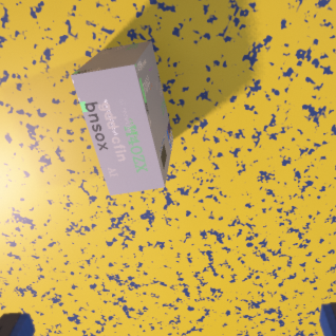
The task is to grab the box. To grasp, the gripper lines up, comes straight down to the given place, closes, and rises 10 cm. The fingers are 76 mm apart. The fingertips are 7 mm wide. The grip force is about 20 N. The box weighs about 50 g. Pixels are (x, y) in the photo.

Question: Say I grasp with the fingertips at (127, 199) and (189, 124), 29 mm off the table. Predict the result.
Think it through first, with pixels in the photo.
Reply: Way in: clear.
The fingers overlap it by 51 mm from their tips.
They meet a corner or a slope.
That's too steep for friction to hold.
Answer: It slips out as the fingers close.
